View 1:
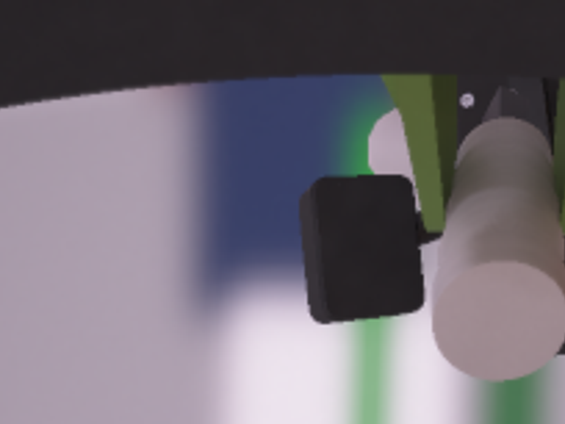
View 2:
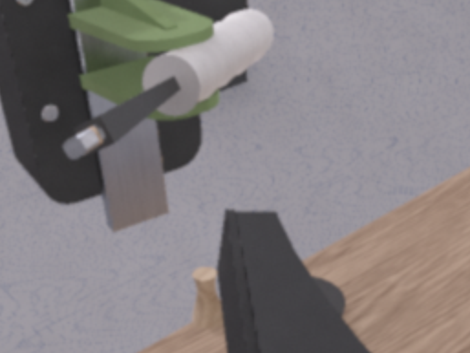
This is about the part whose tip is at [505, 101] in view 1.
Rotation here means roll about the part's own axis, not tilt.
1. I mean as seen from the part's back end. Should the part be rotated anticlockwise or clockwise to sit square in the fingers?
Anticlockwise
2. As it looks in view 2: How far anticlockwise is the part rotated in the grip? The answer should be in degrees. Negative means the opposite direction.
25
